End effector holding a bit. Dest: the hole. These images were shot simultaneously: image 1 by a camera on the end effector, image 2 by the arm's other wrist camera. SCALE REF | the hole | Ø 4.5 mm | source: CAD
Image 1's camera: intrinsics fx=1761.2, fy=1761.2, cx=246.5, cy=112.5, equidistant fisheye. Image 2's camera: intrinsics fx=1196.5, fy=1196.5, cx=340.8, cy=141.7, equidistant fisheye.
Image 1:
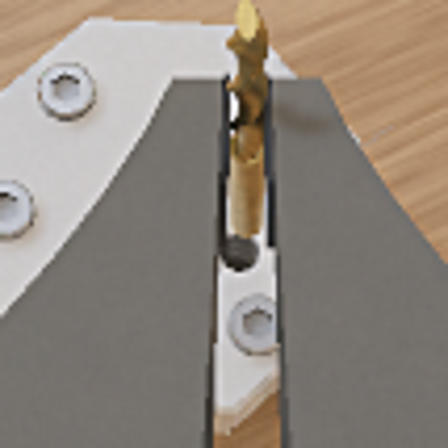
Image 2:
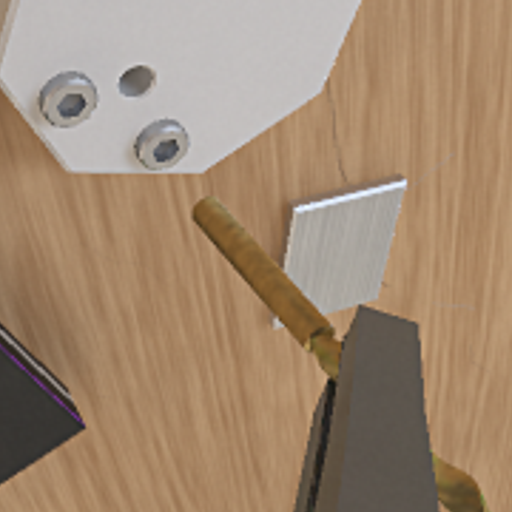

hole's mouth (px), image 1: [240, 252]
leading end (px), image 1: [246, 222]
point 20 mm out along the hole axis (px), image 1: [250, 208]
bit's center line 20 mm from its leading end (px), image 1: [246, 153]
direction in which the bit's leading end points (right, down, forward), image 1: [0.00, 0.37, 0.93]
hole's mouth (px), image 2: [136, 83]
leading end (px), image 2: [204, 207]
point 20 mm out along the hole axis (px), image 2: [205, 184]
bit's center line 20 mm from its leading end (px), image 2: [310, 328]
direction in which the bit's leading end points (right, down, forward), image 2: [-0.57, -0.53, 0.63]
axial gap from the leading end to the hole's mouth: 24.8 mm
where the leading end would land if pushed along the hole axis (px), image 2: [117, 78]
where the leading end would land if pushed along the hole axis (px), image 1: [234, 275]

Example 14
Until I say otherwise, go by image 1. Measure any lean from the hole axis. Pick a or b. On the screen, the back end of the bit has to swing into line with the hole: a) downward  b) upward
a

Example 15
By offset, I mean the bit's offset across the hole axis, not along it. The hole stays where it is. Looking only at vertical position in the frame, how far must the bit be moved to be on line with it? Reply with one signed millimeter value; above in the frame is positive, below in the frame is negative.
+2.8 mm

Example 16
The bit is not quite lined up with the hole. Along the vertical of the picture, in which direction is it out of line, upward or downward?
Downward

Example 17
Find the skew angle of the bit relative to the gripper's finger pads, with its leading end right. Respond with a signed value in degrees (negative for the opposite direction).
0.0

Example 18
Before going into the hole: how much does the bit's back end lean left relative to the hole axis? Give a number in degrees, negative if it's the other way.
+3.4

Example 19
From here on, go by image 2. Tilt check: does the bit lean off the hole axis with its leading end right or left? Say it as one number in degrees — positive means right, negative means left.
-5.3

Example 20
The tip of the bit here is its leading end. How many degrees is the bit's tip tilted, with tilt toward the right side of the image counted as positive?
-5.3°
